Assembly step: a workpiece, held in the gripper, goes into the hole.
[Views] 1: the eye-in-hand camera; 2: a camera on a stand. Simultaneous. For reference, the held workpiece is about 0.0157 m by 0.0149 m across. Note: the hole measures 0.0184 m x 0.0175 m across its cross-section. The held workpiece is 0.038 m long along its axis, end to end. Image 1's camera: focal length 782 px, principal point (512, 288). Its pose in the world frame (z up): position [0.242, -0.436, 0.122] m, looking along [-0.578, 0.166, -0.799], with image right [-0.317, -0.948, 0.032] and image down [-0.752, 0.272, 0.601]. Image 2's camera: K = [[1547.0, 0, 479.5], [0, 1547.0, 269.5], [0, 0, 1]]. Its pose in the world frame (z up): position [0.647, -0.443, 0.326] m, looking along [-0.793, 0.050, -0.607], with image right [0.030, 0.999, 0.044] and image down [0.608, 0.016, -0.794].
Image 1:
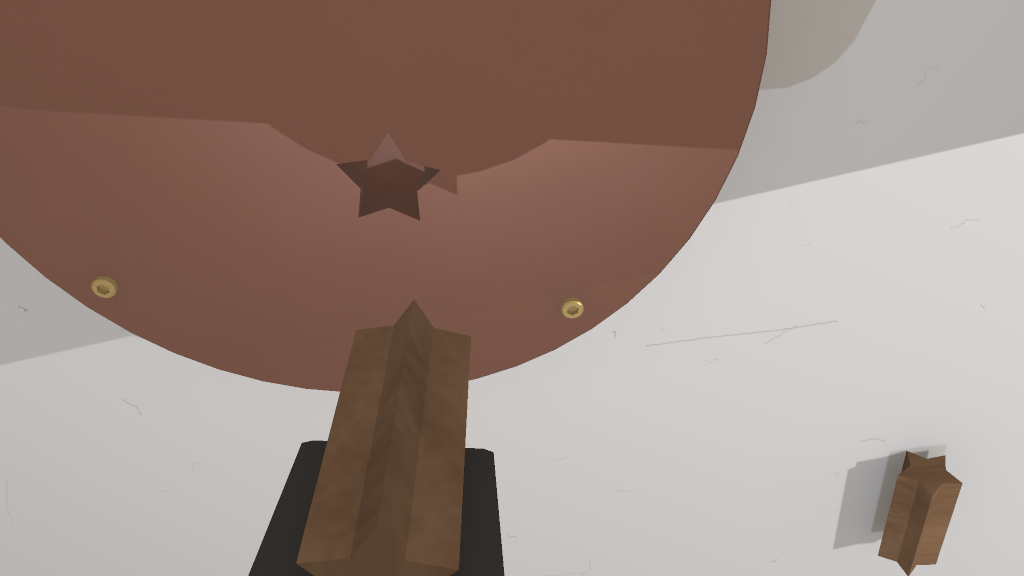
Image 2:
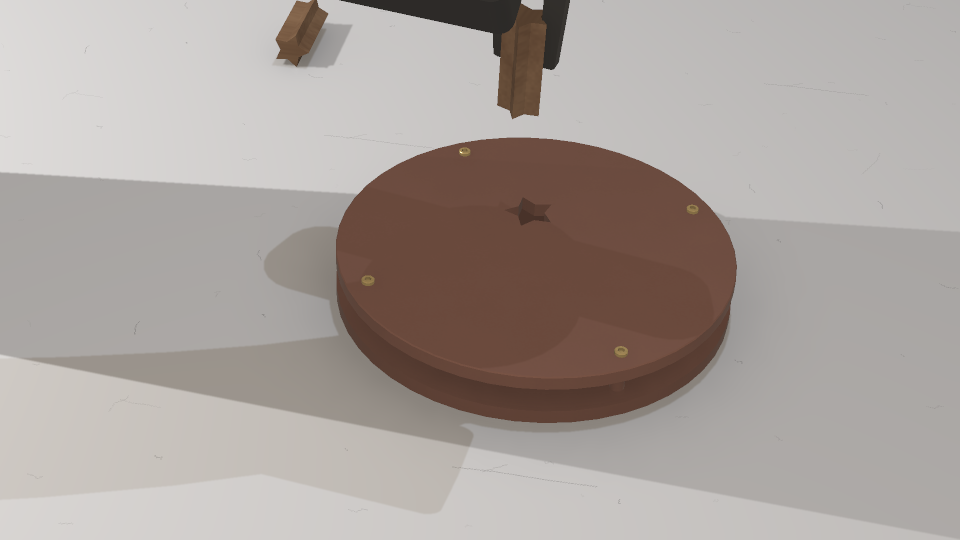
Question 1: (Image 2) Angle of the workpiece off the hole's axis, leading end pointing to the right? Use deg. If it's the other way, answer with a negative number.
0
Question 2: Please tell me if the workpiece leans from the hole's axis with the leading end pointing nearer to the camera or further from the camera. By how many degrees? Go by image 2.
3° further
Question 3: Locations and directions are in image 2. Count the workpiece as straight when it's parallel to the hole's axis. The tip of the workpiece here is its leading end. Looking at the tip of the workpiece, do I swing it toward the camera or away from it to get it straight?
Toward
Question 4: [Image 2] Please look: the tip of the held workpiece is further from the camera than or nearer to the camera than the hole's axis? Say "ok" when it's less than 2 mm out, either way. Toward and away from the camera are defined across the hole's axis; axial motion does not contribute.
further
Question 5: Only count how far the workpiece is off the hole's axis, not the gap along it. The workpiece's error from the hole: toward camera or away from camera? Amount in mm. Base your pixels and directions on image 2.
Away from camera, 4.3 mm.
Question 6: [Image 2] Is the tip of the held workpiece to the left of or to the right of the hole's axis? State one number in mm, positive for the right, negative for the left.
-6.3
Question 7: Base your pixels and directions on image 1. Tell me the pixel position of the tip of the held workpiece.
(413, 347)
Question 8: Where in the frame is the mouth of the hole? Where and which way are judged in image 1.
(388, 182)
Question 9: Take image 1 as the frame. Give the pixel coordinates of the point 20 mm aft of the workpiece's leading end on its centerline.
(397, 453)
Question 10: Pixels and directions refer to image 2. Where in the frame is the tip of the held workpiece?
(520, 107)
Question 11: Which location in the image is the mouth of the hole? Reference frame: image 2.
(530, 211)
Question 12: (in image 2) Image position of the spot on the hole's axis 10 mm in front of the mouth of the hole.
(531, 189)
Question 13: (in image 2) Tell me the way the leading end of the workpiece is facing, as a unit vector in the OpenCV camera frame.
[-0.05, 0.76, 0.65]
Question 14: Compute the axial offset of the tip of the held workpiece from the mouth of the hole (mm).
41.9
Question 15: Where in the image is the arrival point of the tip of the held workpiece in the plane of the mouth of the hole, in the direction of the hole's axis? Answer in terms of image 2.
(513, 204)
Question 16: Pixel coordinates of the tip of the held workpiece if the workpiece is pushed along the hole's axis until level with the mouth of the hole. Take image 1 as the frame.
(429, 194)
